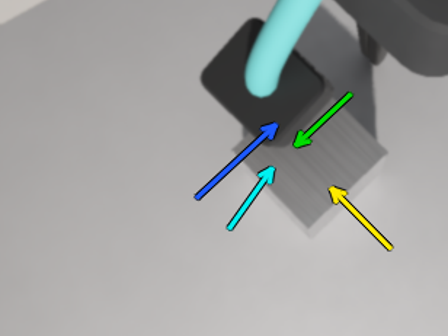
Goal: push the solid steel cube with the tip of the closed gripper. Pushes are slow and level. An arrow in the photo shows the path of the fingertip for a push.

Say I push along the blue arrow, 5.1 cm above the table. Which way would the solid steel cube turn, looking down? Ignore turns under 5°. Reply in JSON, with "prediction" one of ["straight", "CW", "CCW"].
{"prediction": "CW"}
